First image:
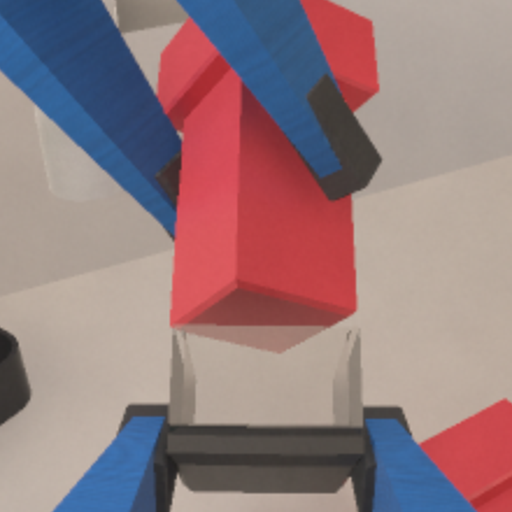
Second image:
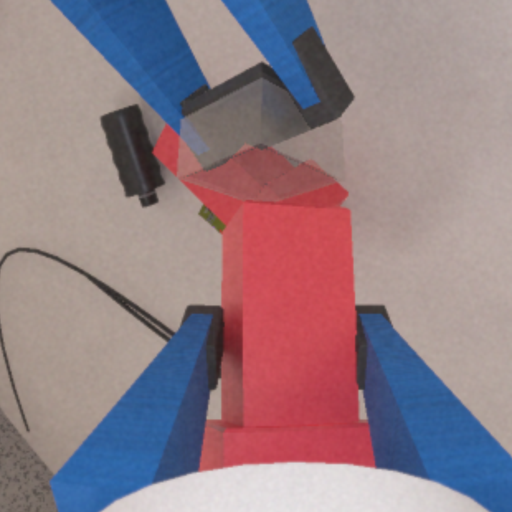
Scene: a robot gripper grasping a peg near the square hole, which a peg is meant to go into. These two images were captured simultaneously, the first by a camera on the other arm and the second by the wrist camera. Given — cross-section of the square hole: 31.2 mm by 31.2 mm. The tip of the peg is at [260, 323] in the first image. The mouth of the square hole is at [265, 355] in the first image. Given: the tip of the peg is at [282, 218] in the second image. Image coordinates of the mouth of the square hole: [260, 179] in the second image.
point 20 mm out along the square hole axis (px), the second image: [260, 244]
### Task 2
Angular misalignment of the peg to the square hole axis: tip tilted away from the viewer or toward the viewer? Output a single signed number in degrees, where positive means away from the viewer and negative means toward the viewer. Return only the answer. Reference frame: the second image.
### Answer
-1
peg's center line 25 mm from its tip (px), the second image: [284, 300]
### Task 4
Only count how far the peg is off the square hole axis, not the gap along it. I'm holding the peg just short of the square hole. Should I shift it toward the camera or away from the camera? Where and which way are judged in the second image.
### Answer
I should shift it toward the camera.
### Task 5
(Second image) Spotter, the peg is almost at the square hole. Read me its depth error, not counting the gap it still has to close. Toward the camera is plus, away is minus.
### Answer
-5.4 mm
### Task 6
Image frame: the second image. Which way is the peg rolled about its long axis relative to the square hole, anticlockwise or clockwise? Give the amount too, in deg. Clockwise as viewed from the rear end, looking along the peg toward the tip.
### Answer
31° anticlockwise
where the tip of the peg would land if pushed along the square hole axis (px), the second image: [282, 185]
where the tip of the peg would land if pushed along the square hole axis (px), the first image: [260, 367]
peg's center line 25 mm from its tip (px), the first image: [262, 226]
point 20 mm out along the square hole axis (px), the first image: [266, 269]
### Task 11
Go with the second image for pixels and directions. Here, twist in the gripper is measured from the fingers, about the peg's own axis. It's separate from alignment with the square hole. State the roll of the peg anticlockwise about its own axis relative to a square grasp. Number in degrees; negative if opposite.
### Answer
-16
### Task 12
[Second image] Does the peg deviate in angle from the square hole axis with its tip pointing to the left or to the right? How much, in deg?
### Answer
1° left
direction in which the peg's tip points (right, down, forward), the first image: [-0.01, 0.87, -0.50]
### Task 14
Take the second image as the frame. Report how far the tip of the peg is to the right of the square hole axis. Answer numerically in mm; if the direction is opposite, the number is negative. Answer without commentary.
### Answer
+6.6
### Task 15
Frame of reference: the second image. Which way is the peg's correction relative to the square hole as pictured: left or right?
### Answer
Left
